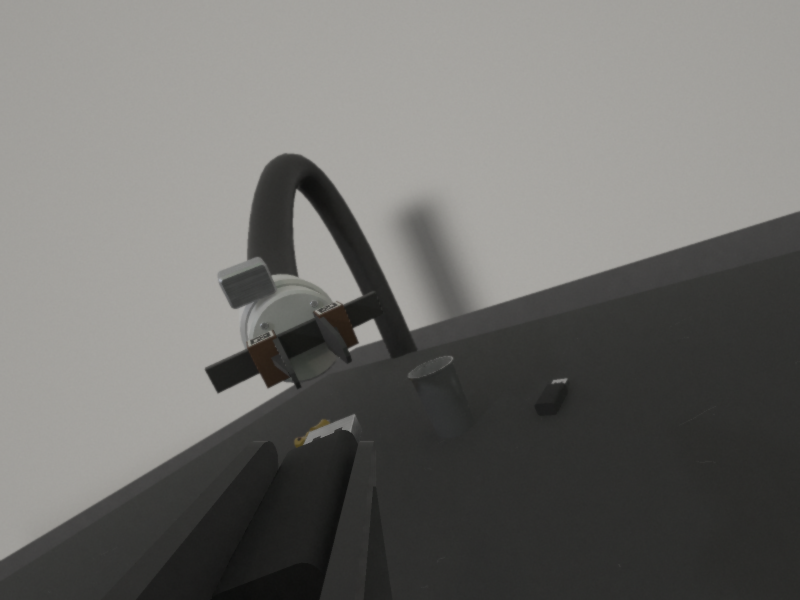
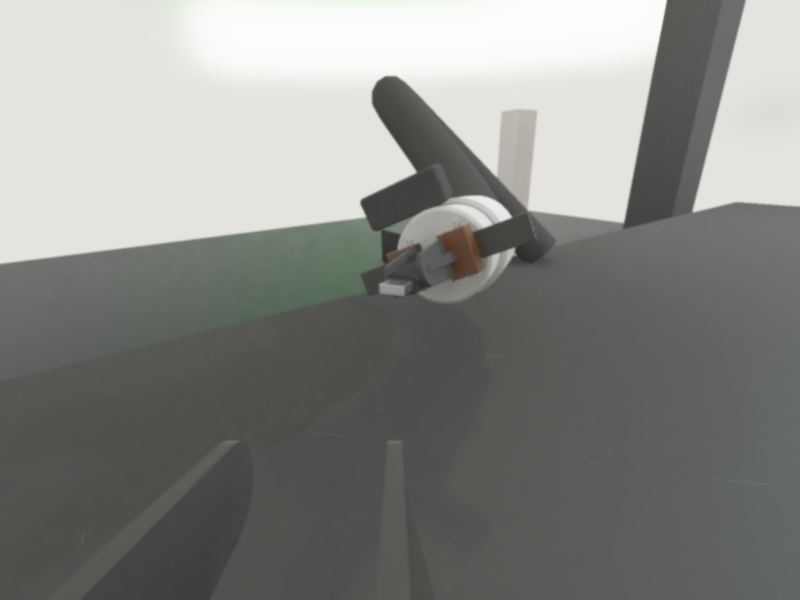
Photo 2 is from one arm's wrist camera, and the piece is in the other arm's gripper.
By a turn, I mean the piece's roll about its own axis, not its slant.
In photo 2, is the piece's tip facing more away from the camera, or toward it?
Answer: Toward

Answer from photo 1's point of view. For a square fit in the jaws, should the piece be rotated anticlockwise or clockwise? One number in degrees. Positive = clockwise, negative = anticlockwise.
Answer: 23
